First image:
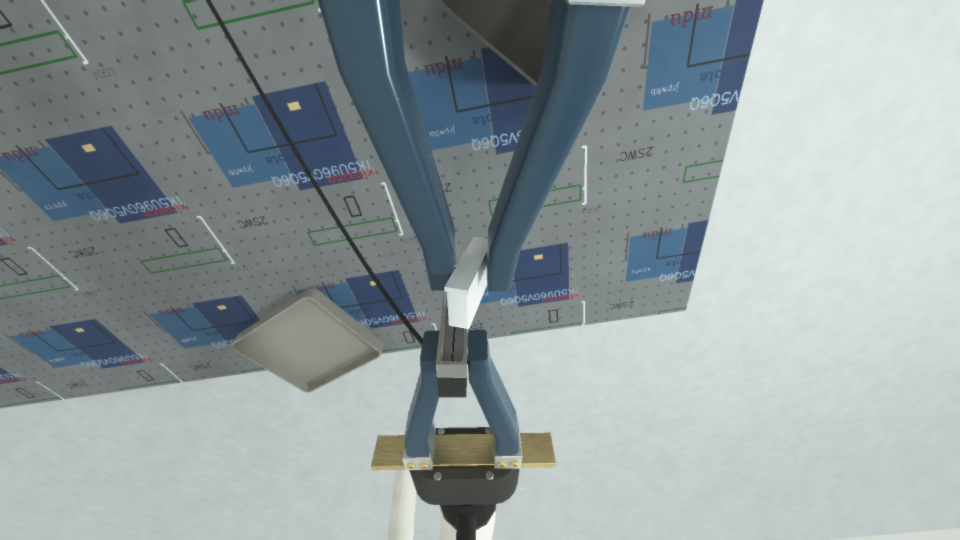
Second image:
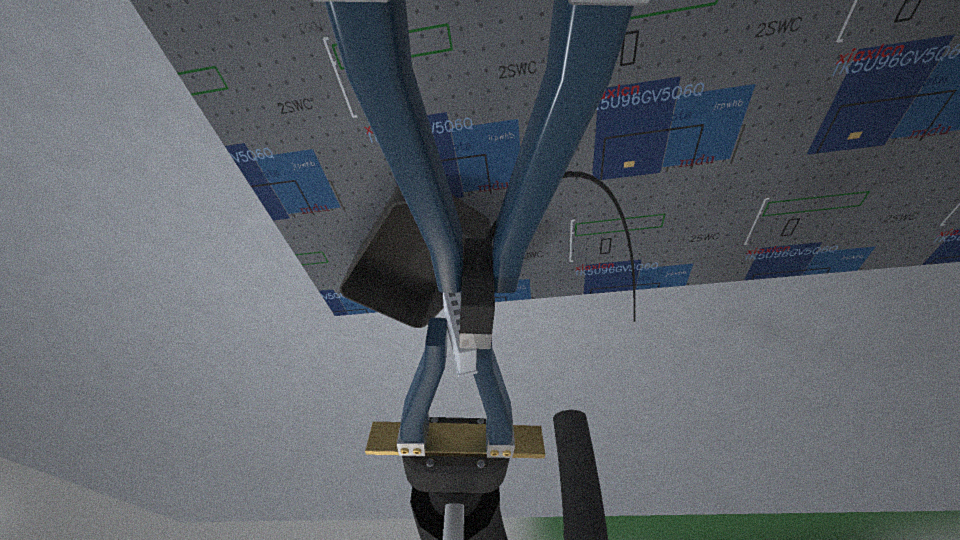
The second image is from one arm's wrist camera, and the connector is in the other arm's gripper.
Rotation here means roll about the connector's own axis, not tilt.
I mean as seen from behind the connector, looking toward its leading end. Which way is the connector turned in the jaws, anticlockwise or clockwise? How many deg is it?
15° clockwise
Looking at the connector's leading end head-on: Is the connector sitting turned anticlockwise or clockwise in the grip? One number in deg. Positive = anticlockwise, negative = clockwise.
15
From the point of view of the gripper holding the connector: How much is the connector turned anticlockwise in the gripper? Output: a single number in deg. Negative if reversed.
-15
